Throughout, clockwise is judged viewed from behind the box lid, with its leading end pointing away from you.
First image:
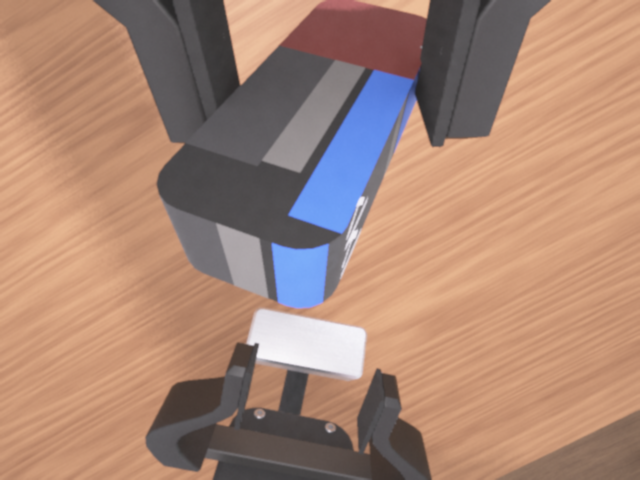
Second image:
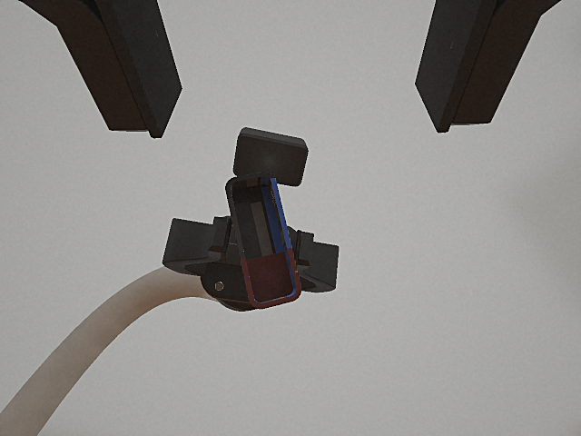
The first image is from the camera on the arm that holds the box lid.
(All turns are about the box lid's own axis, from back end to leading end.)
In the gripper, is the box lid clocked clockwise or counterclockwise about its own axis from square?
Clockwise
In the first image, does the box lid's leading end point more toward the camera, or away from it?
Away
